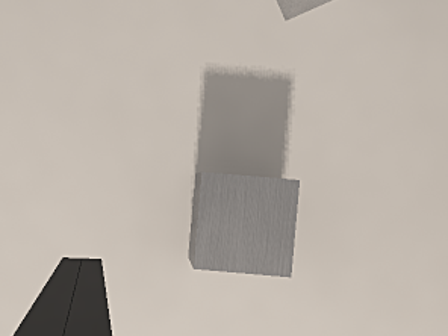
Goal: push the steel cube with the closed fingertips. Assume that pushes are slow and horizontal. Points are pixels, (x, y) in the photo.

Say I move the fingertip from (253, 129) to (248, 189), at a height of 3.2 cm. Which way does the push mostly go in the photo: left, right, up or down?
down

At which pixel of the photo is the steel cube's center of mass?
(239, 221)

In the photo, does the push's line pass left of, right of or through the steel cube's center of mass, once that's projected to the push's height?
Through it

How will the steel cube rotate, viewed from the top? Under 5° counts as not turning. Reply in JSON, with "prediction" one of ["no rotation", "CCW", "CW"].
{"prediction": "no rotation"}
